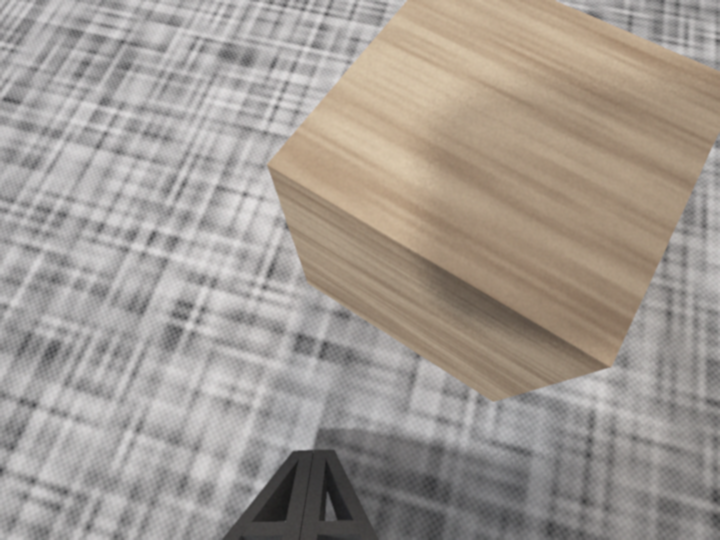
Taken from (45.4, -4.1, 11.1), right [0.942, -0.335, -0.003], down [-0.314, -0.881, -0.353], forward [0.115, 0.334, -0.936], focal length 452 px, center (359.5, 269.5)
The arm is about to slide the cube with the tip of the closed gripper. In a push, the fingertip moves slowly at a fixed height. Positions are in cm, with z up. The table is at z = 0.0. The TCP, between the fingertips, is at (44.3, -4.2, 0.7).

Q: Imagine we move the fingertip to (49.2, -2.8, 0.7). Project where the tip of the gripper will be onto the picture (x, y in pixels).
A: (495, 328)

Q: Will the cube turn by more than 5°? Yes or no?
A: Yes

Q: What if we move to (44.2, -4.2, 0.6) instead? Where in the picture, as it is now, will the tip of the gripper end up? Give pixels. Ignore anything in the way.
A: (308, 467)

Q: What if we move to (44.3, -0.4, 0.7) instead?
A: (266, 302)
